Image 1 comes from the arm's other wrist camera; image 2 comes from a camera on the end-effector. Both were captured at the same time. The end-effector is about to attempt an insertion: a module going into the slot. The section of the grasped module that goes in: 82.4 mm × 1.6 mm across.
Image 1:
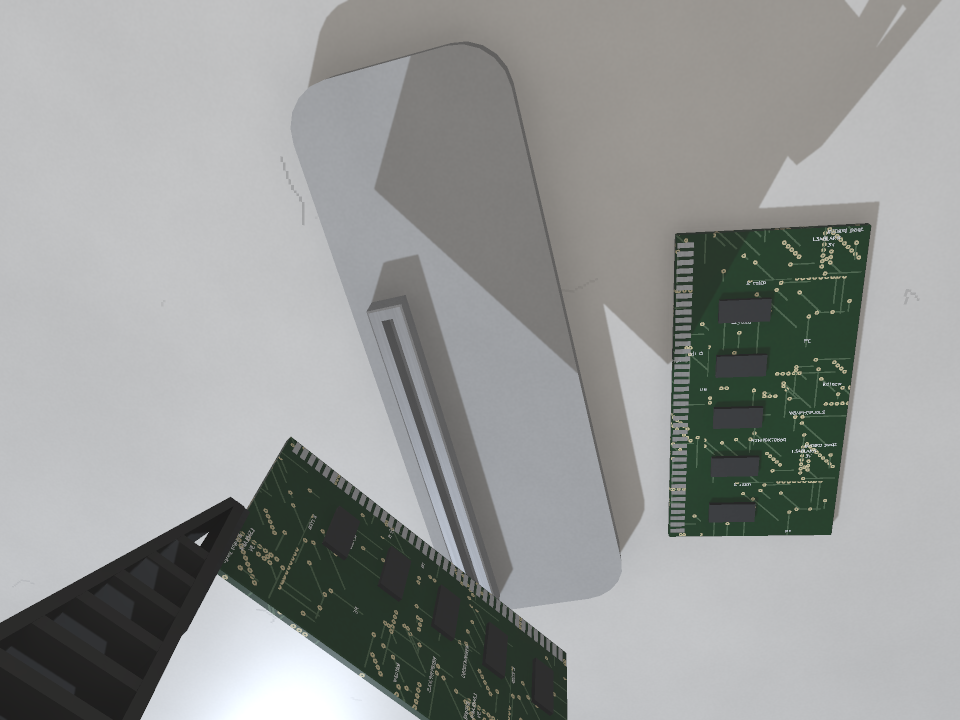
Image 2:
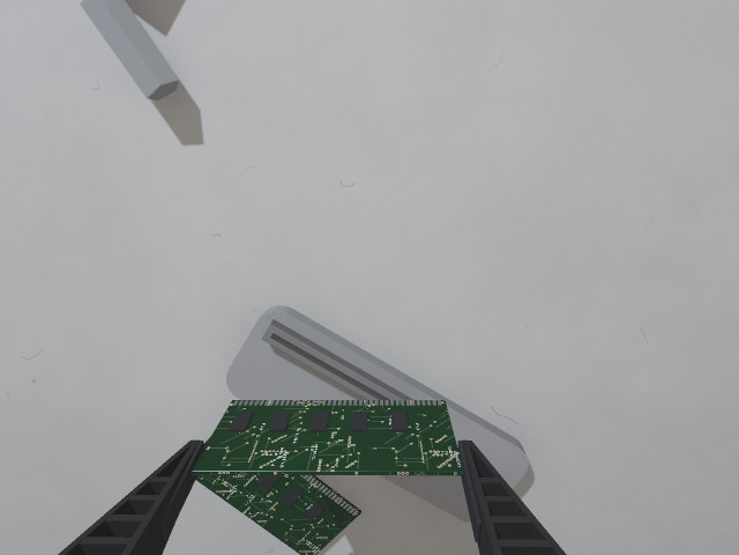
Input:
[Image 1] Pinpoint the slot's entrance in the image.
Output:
(437, 474)
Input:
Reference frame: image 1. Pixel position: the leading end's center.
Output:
(433, 551)
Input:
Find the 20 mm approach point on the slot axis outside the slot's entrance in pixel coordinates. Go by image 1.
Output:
(425, 524)
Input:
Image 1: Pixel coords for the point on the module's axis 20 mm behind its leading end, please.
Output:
(420, 616)
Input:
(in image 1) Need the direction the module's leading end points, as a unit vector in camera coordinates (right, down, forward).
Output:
[0.09, -0.43, 0.90]
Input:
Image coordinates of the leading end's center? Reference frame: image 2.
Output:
(338, 401)
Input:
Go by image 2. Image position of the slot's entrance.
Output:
(355, 383)
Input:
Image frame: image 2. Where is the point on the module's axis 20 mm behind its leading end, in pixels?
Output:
(333, 431)
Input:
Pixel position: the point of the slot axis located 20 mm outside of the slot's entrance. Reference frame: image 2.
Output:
(353, 408)
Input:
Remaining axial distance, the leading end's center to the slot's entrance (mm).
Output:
21.2 mm
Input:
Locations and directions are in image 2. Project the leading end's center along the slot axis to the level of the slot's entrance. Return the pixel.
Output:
(342, 375)
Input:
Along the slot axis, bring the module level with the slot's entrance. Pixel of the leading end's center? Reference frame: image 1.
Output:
(445, 496)
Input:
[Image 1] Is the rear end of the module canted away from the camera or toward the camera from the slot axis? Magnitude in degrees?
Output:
0 degrees
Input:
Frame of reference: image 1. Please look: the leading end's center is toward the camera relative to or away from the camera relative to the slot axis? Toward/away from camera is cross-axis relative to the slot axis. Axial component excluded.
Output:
Away
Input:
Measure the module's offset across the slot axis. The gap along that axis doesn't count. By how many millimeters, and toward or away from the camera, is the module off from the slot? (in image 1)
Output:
6.0 mm away from the camera.
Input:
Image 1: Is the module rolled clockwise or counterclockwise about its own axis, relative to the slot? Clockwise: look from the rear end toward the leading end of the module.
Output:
Counterclockwise
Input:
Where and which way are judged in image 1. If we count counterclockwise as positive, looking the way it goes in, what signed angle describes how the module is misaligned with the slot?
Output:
33°
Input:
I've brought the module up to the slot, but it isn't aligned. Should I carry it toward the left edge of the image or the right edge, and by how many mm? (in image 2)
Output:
The right edge, 6.2 mm
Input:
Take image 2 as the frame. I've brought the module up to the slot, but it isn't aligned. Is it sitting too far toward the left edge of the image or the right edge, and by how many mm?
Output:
The left edge, 6.2 mm
